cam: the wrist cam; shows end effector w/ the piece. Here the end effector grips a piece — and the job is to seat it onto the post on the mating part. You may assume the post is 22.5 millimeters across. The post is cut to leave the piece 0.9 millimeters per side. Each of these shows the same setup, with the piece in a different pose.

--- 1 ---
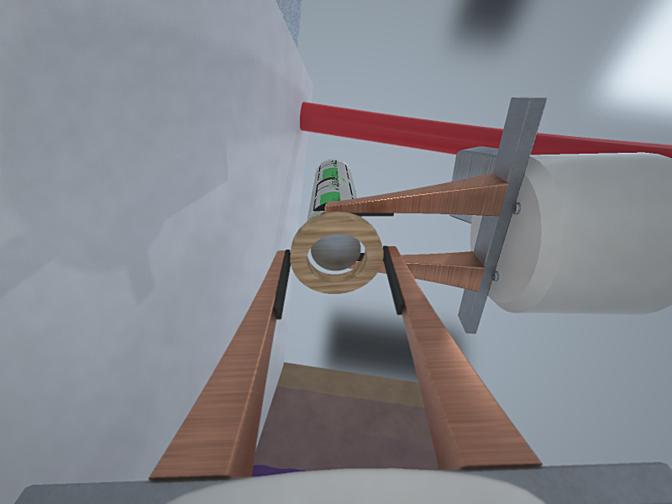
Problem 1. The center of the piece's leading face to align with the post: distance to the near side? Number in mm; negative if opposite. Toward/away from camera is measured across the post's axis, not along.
-3.1

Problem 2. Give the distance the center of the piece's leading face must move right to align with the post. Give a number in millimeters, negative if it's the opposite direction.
-0.2

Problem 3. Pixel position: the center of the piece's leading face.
(336, 251)

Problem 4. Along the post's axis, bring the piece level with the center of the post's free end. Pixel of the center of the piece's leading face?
(335, 243)

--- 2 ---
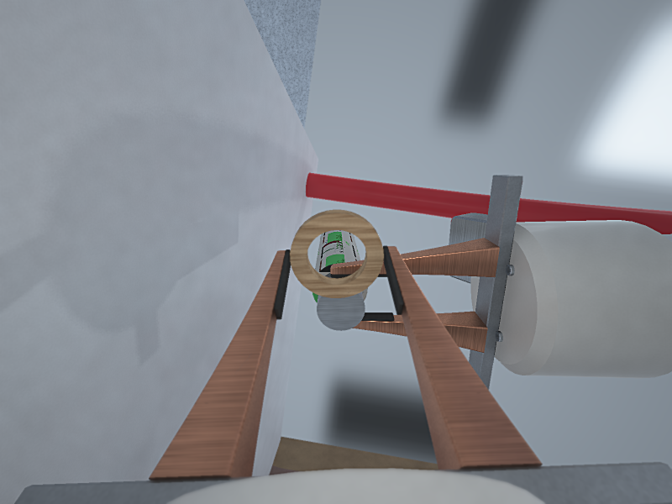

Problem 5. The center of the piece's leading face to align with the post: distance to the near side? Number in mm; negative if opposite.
-28.8

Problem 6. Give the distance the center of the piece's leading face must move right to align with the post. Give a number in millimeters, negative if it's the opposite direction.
0.7

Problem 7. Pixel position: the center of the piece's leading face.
(336, 253)

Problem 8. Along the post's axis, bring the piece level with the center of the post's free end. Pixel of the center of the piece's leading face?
(336, 250)

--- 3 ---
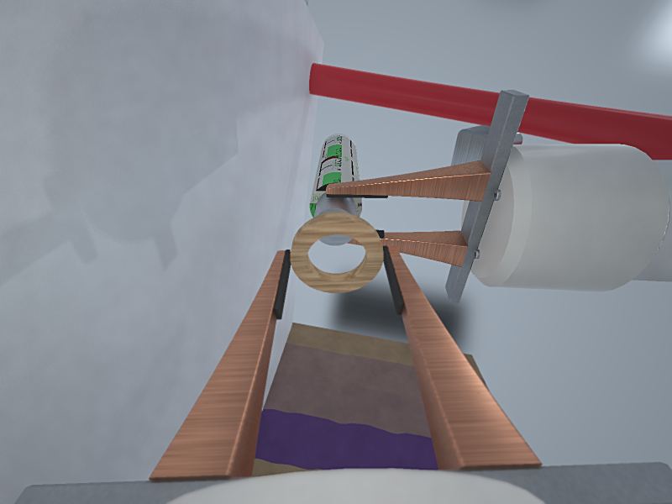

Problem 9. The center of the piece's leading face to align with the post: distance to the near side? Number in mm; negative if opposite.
-5.1

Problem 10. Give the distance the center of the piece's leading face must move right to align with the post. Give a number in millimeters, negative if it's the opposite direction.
-1.4

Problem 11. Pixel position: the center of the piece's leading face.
(336, 251)

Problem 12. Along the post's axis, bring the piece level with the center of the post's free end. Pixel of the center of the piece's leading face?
(337, 219)

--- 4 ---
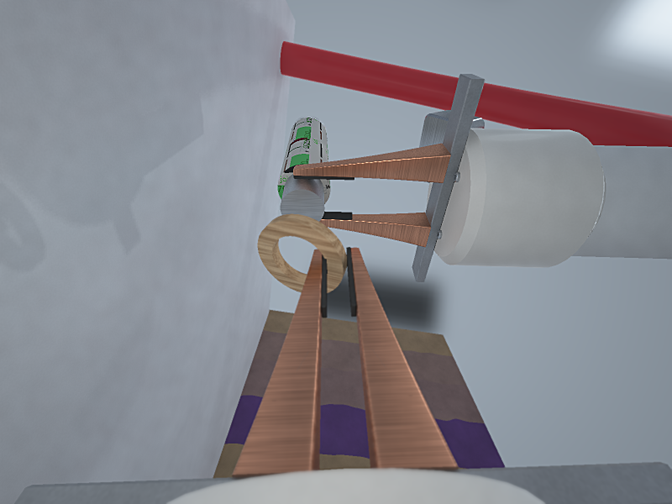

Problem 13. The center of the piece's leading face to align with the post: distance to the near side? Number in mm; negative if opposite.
0.6

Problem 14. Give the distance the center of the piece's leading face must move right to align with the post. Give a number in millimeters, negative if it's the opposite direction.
-2.5

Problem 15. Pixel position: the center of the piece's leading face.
(304, 253)

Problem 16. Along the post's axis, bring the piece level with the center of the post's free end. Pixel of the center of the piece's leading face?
(307, 210)

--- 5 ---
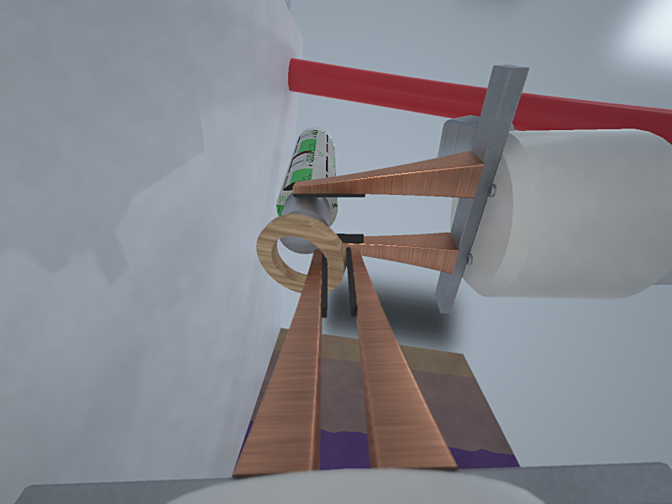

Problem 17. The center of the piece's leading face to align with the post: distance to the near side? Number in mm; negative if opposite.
4.9

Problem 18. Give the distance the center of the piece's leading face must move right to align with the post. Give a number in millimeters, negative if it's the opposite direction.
-1.0

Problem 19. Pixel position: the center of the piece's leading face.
(303, 253)

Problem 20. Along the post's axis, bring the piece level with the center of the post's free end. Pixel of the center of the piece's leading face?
(305, 242)

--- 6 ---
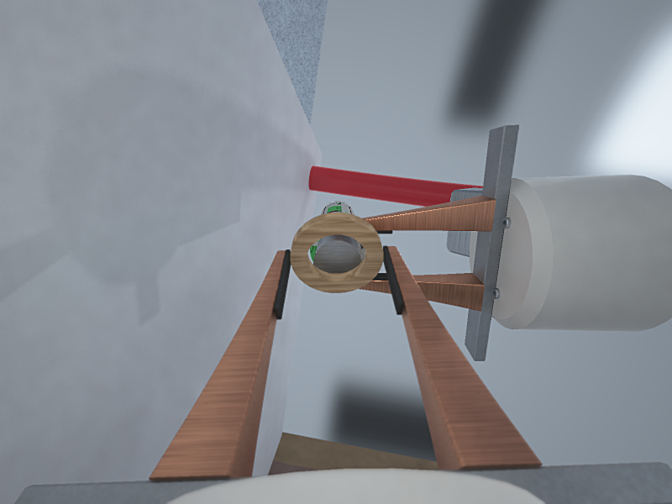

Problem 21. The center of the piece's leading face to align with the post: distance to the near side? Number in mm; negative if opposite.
-9.2

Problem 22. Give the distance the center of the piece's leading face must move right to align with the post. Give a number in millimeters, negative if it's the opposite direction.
0.4

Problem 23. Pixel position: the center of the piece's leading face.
(336, 251)

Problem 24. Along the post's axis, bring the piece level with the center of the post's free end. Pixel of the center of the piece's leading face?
(336, 244)

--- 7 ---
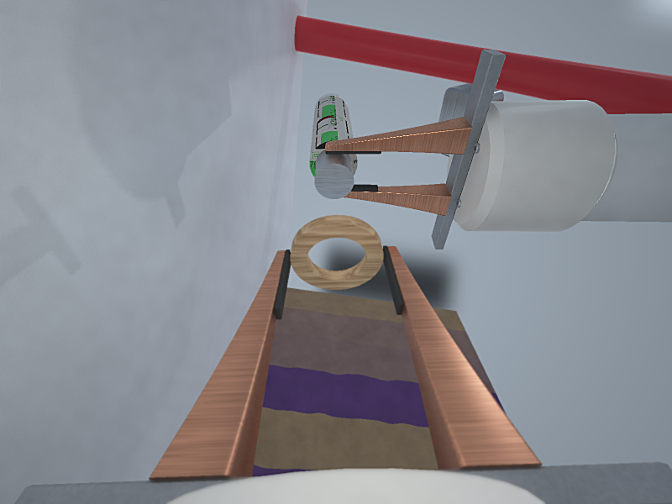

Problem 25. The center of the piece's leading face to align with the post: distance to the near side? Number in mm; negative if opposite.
0.3

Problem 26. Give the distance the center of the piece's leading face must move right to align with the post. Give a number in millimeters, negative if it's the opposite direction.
0.1

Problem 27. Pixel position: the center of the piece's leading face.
(336, 251)

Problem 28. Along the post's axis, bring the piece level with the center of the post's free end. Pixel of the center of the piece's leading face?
(334, 182)

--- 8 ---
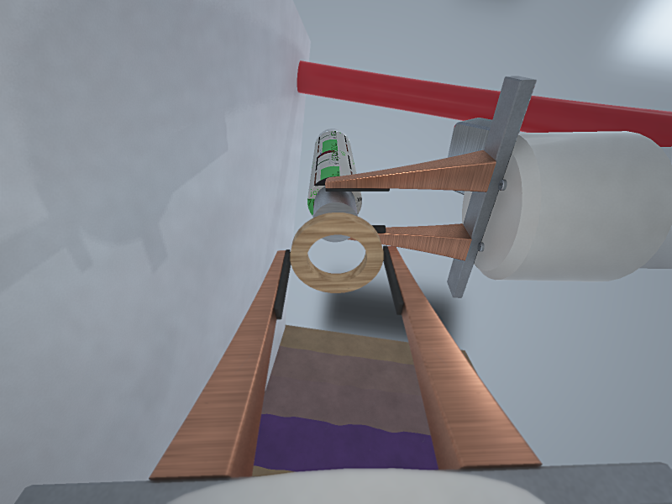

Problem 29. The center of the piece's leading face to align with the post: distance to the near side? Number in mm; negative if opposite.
0.0

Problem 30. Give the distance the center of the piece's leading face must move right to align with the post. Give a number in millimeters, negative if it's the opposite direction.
0.0

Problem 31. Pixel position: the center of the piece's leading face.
(336, 251)

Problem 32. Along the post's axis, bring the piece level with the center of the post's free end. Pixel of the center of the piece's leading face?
(335, 223)
